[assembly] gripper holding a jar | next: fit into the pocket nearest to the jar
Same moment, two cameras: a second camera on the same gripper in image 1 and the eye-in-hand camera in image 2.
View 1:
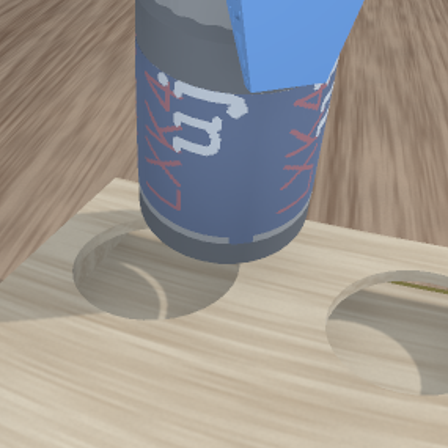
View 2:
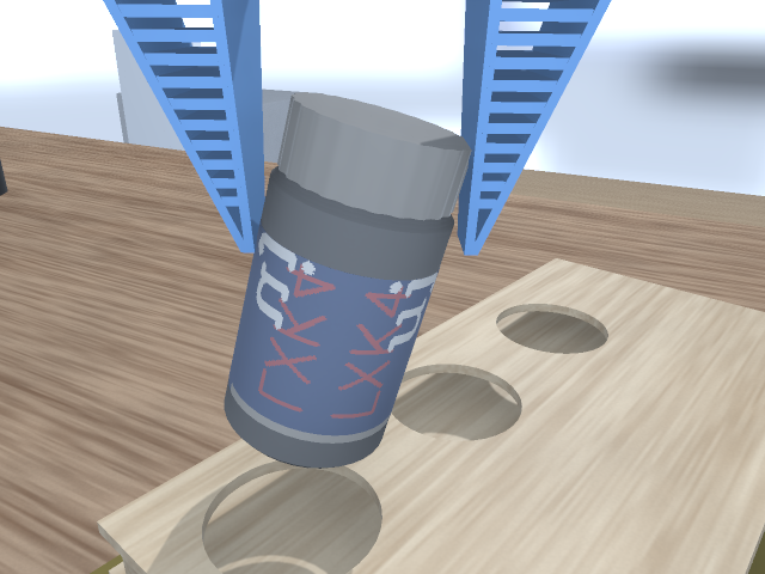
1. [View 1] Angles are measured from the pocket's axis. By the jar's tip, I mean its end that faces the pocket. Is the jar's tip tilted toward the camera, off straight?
No.

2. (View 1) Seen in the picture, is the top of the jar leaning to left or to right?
right

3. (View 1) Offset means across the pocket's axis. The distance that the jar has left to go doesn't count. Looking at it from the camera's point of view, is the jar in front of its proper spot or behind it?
behind

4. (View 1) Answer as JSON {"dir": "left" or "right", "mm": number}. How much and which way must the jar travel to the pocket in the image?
{"dir": "left", "mm": 15}

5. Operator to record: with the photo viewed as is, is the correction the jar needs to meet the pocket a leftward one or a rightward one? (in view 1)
Leftward
